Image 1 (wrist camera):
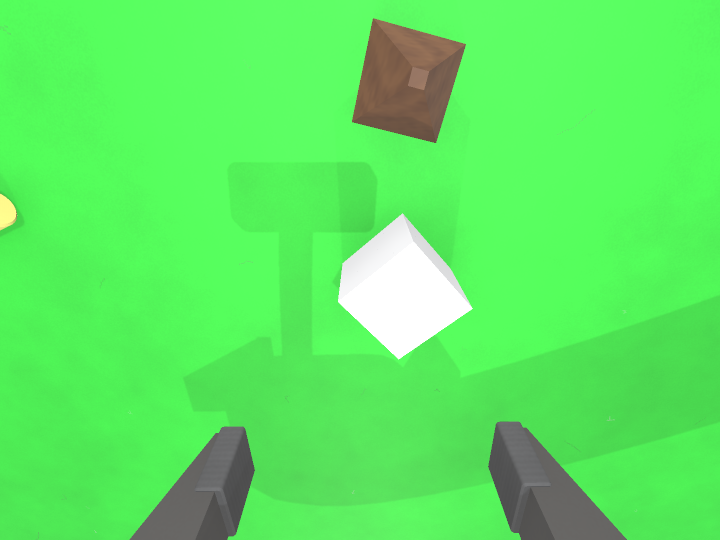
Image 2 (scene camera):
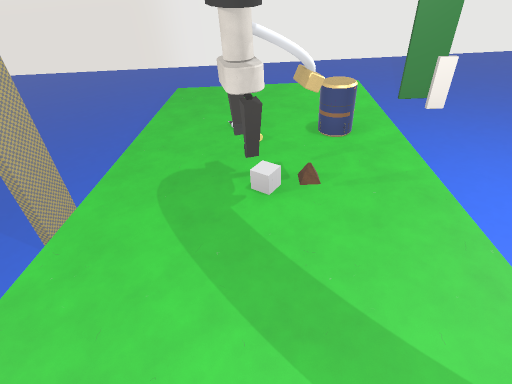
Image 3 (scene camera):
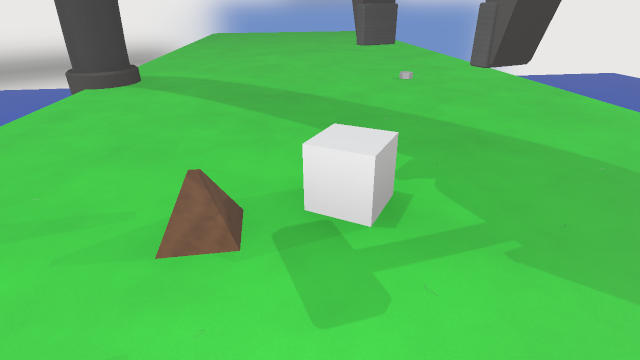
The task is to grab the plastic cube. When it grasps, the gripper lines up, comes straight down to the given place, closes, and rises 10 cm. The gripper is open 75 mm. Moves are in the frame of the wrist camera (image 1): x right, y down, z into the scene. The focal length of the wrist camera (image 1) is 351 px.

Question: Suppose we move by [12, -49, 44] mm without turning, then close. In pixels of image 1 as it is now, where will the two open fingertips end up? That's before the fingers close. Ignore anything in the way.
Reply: [309, 285] and [481, 280]

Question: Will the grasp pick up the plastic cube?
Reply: Yes

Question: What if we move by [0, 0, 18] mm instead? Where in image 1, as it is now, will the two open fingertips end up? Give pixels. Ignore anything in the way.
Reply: [266, 423] and [472, 419]

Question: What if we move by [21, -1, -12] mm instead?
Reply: [313, 468] and [584, 464]

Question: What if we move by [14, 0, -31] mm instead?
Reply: [270, 517] and [606, 513]
